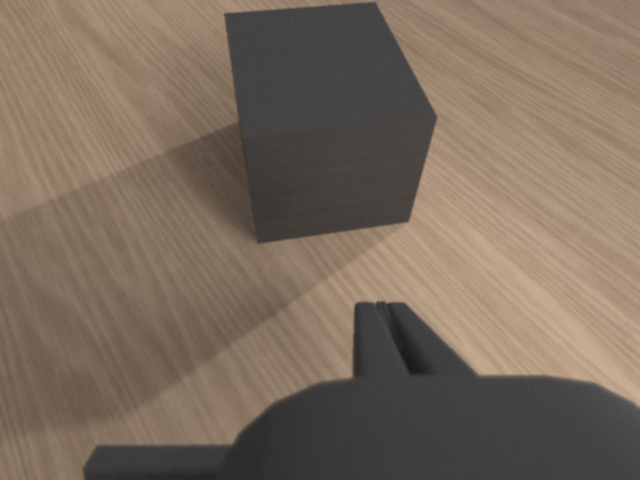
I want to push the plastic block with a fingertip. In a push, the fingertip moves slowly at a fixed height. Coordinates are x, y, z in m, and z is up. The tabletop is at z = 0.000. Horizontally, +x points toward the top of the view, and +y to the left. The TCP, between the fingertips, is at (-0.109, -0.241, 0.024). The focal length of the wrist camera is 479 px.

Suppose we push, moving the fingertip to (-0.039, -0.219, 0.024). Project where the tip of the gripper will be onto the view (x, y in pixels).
(307, 160)

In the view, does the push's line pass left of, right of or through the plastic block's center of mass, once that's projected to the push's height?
Left of it

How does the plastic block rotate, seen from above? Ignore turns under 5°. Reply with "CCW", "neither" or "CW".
CW

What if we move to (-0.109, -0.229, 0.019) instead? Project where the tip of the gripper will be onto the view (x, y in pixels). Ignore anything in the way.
(336, 333)

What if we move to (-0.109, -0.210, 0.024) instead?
(272, 326)

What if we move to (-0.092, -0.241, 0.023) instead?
(374, 278)

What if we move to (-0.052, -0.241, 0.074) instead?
(385, 65)

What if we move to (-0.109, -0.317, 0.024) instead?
(629, 330)
